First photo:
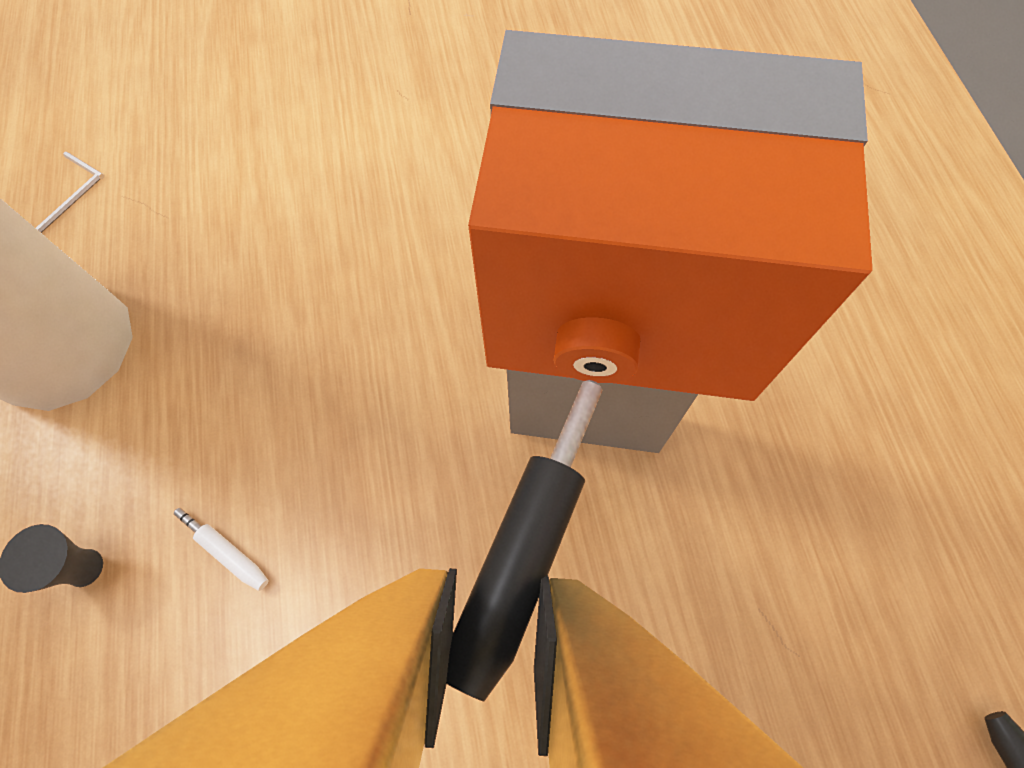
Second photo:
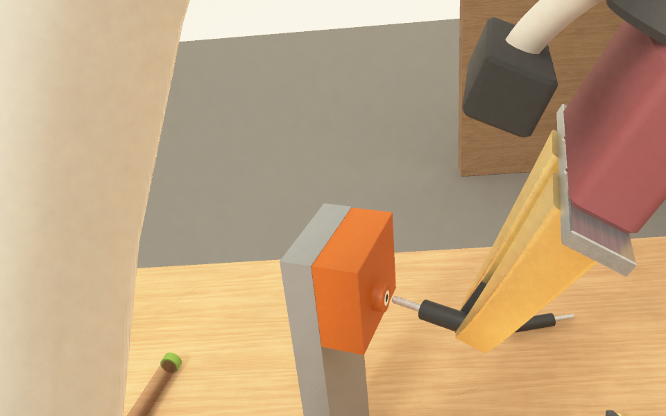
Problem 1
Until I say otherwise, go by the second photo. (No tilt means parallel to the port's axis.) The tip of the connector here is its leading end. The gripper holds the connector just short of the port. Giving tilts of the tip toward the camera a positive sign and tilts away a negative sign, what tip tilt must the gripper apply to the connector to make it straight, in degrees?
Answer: +12°

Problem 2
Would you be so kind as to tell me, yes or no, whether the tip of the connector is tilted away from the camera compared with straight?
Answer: Yes

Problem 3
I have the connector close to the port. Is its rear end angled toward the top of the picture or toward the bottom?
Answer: Bottom

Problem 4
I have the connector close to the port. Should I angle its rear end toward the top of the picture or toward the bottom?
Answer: Top

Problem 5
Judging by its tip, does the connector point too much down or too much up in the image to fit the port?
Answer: up
